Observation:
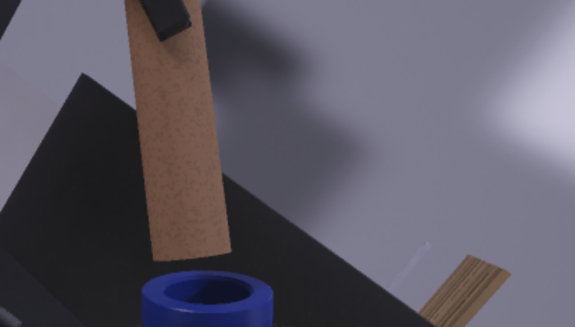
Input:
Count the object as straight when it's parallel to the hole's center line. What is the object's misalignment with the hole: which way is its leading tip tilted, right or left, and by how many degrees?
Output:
Right, 7 degrees

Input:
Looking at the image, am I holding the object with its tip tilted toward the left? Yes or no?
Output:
No

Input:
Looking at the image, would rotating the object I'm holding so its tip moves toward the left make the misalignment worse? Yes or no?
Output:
No

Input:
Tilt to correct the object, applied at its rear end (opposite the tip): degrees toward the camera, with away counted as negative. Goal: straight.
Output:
10°

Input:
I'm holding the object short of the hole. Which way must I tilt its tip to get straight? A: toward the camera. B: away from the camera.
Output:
B

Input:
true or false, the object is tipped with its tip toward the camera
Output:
true

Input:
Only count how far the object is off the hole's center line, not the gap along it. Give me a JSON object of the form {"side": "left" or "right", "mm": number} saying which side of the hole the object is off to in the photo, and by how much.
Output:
{"side": "left", "mm": 5.3}

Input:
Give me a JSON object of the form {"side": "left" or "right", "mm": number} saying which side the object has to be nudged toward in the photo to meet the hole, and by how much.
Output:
{"side": "right", "mm": 5.3}
